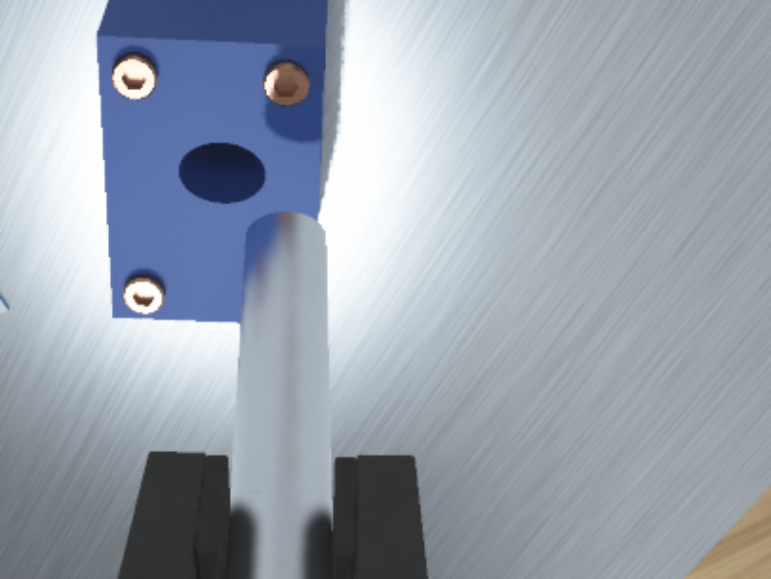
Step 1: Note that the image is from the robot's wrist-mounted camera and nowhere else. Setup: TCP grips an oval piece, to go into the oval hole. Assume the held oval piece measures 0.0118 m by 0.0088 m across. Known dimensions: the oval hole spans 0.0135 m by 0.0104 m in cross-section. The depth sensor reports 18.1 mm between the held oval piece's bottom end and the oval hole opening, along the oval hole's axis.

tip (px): (286, 238)
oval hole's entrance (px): (222, 173)
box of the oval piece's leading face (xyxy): [245, 211, 326, 263]
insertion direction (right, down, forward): [0.02, -0.63, 0.77]
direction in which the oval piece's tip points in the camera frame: [-0.01, -0.65, 0.76]
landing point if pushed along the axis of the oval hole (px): (290, 177)
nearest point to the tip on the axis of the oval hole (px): (213, 233)
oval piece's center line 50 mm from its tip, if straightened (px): (268, 452)

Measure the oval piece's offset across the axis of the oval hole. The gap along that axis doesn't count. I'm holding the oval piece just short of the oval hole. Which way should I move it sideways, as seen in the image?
Left.

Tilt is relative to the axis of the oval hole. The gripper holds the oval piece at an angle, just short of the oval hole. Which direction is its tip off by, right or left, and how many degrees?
Left, 2 degrees

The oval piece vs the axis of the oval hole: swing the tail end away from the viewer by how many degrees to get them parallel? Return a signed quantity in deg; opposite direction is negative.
-1
